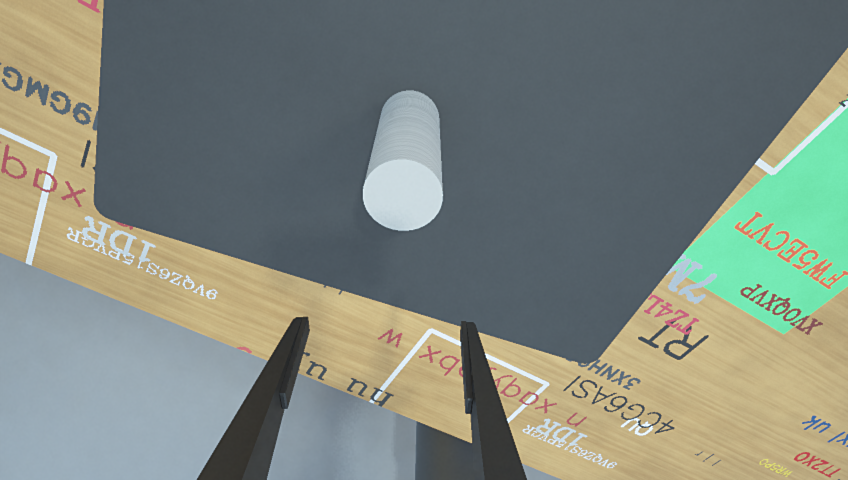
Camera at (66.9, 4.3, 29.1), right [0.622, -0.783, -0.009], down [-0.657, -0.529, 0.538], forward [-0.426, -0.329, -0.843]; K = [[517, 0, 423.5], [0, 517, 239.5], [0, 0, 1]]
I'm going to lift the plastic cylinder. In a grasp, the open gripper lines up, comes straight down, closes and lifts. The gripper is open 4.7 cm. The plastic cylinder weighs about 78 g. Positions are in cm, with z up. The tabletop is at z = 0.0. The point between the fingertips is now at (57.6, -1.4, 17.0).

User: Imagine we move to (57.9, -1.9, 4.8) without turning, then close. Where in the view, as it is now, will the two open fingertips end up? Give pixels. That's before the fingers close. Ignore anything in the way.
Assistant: (367, 162) and (460, 165)

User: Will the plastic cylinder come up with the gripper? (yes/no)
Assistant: yes
